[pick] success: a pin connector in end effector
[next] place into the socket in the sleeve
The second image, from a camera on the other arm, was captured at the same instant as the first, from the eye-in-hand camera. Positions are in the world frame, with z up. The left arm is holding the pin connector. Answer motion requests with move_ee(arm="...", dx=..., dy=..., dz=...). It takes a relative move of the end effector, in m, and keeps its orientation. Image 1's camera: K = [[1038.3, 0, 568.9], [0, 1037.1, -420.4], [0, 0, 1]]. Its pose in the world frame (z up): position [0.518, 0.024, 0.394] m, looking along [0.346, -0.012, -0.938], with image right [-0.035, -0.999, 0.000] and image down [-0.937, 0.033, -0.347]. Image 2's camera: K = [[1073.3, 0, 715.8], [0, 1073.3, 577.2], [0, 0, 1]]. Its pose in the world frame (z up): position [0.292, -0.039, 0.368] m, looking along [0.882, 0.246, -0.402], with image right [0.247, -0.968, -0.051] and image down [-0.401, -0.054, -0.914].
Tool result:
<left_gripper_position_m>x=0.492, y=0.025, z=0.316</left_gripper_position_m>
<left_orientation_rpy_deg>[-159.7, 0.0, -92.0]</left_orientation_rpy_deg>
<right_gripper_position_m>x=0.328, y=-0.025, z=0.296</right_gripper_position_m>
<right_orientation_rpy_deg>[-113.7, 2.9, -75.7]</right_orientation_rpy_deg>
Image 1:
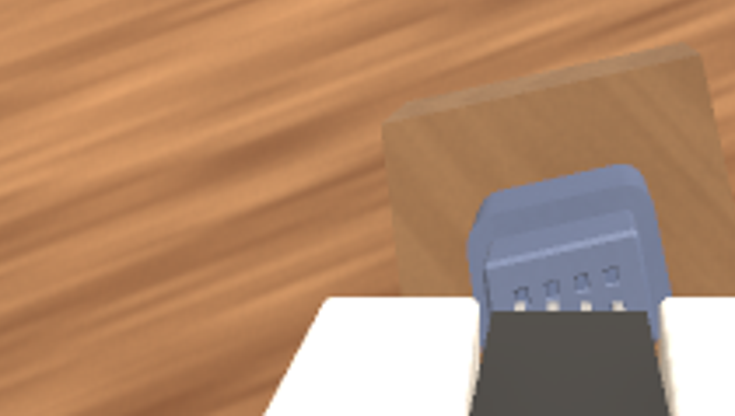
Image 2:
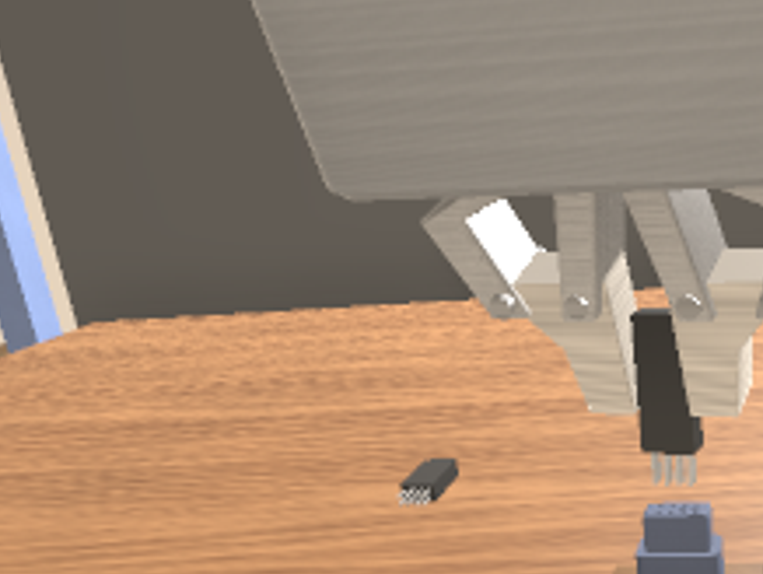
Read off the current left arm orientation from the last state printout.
[-159.7, 0.0, -92.0]
